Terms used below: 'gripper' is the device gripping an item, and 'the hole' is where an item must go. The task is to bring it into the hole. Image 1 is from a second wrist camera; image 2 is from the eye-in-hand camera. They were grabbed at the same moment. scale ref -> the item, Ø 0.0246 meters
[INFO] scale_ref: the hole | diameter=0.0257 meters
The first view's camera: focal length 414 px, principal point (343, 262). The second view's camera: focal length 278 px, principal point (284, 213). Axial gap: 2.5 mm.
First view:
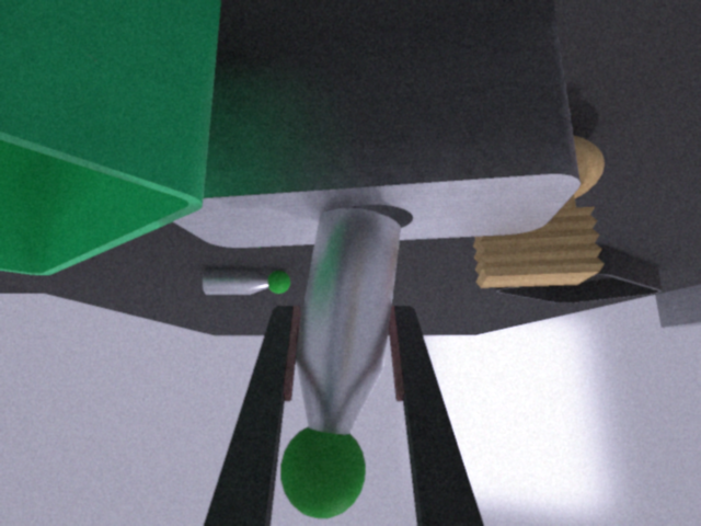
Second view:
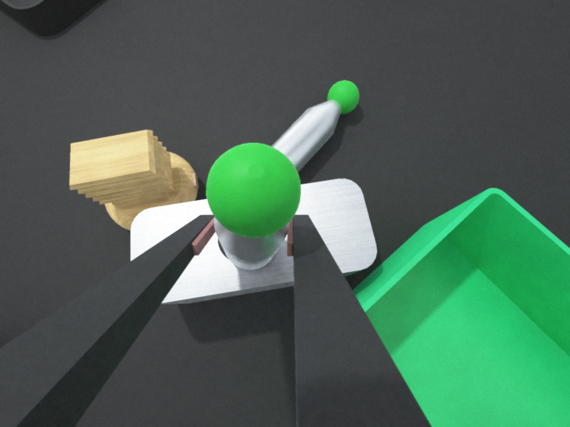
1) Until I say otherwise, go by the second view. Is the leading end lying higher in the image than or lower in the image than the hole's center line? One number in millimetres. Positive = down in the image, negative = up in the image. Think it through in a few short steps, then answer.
Leading end at (250, 243), hole at (244, 236)
Gap along the axis ≈ 2.5 mm
Pushed straight in, it lands at (251, 244)
Its miss has a component of 7.6 px down in the image
Scale that way ≈ 2.06 px/mm
Offset = 7.6 / 2.06 = 3.7 mm
Answer: 3.7
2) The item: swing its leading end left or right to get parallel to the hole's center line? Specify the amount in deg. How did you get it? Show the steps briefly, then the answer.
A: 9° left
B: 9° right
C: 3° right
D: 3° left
Leading end at (250, 243)
50 mm back along its center line: (252, 212)
If it were straight, that would be at (227, 210)
The difference has a component of 25.2 px right
At about 3.37 px/mm, that's 25.2 / 3.37 = 7.5 mm
Its tail end leans asin(7.5 / 50) = 9° that way, so its leading end points left
Answer: B
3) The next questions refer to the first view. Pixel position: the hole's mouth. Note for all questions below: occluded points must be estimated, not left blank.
(371, 220)
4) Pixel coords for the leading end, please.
(359, 223)
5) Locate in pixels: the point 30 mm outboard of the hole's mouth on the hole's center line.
(372, 317)
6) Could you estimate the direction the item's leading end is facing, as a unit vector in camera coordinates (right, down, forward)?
[0.15, -0.96, 0.25]
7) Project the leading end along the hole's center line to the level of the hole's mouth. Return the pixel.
(359, 215)
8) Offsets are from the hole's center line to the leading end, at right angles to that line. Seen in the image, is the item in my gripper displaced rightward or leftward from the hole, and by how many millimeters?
Leftward, 3.5 mm
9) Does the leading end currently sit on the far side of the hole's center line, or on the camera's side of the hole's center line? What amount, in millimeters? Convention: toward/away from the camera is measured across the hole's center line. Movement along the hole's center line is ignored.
camera's side, 3.9 mm
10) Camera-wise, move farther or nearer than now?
Farther
